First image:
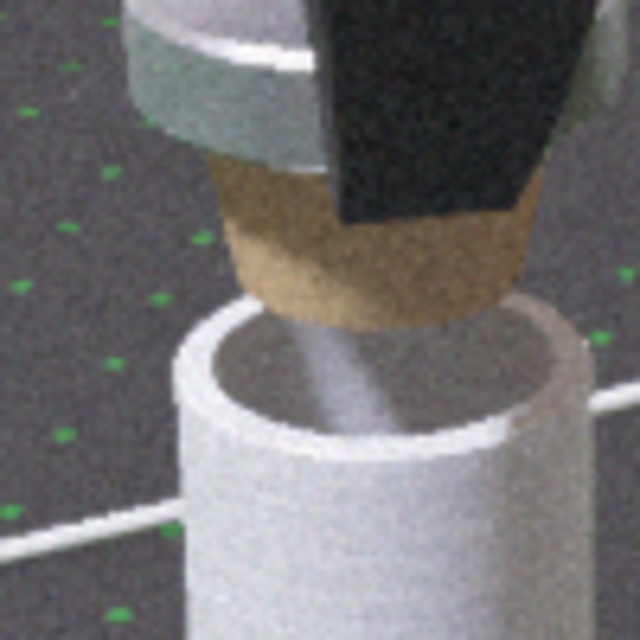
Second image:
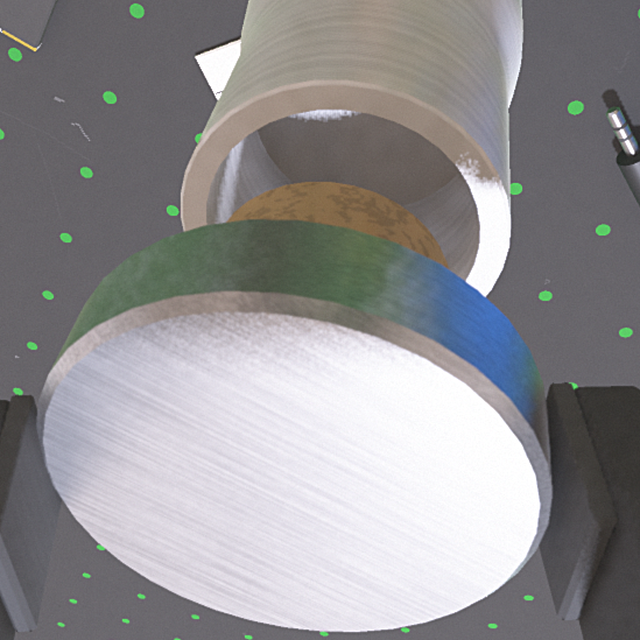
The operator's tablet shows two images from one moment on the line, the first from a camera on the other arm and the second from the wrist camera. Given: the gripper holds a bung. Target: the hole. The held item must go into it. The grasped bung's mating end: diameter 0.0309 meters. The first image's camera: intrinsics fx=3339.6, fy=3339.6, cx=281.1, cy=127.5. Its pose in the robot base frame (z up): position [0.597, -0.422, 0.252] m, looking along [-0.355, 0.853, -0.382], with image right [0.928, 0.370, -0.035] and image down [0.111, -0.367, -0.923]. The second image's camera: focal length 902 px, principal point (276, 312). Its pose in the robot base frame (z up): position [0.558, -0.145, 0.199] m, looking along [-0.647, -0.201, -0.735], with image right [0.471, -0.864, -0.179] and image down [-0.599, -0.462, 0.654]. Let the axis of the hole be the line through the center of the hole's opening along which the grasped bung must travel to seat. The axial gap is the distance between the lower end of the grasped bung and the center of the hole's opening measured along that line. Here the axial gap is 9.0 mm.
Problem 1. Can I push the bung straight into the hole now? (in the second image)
Yes. It's lined up and straight, so guide it straight in.
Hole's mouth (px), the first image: (382, 357)
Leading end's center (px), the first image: (380, 266)
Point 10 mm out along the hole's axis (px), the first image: (380, 257)
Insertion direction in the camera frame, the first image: [0.04, 0.92, 0.38]
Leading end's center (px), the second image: (328, 283)
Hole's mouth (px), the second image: (340, 233)
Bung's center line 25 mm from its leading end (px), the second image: (288, 466)
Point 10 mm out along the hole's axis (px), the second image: (328, 289)
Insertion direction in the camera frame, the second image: [0.18, -0.65, 0.74]
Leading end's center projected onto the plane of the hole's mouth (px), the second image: (339, 233)
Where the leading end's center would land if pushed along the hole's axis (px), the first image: (382, 357)
